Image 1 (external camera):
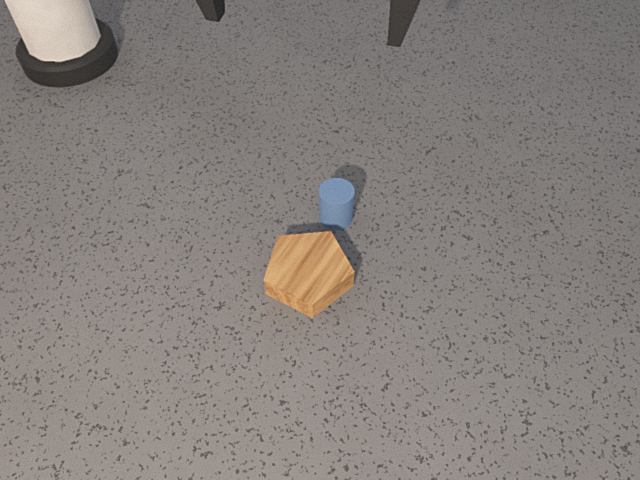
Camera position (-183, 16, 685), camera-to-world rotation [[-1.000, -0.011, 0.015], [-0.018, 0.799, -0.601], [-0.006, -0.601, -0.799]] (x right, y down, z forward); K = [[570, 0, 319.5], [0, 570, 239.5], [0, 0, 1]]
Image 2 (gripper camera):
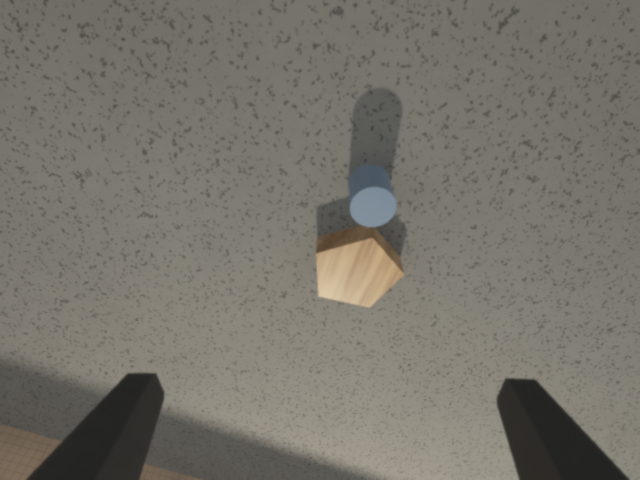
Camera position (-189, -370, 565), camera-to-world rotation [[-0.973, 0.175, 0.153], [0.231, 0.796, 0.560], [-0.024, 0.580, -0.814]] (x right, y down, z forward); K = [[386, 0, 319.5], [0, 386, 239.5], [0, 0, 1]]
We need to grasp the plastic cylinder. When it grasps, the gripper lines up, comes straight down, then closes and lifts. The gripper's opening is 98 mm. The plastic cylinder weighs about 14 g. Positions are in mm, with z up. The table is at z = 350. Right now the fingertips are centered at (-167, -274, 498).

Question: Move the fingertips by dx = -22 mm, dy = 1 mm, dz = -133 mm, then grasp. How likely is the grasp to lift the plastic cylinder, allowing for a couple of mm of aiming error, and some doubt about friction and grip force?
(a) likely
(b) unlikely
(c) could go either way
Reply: c

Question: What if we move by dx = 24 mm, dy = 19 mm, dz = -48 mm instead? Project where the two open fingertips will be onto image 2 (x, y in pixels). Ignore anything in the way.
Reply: (170, 318) and (399, 320)
